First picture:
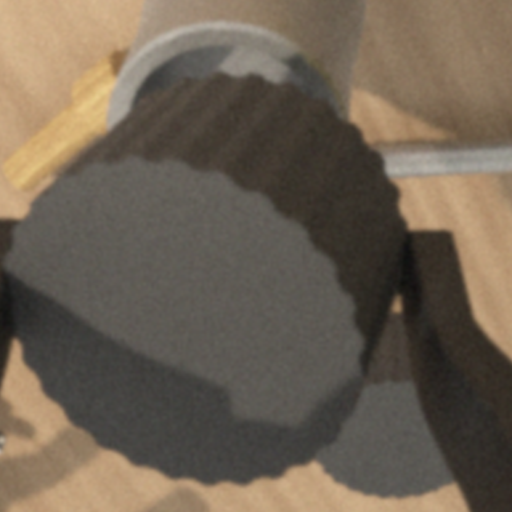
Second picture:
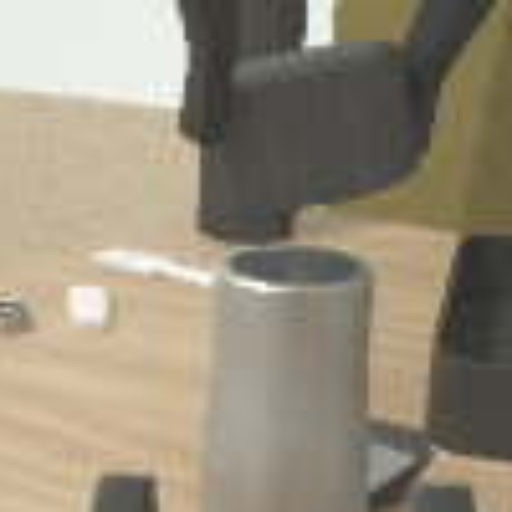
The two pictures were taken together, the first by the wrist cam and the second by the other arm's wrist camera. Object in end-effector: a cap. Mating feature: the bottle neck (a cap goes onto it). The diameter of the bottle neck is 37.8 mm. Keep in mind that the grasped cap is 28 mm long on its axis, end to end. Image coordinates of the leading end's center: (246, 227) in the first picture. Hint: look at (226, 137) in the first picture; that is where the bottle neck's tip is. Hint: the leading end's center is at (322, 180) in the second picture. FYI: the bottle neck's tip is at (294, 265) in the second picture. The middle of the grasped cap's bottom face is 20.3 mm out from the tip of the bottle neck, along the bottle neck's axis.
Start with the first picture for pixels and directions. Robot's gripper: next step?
Swing the cap's back end 13° to the right and 4° further from the camera, pivoting on its leading end. Shift the cap 5.4 mm to the left and 1.3 mm nearer to the camera. Then slide it straight on.
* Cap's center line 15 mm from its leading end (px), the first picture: (210, 281)
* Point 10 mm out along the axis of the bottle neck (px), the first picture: (218, 172)
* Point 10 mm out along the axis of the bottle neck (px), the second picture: (296, 223)
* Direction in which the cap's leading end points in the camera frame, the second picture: [0.19, 0.89, 0.41]
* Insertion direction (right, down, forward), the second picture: [-0.05, 0.92, 0.39]
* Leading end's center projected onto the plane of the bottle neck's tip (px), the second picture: (317, 265)
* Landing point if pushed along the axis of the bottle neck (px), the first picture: (259, 151)
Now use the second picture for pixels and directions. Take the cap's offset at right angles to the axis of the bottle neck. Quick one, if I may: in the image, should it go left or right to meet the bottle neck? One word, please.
left
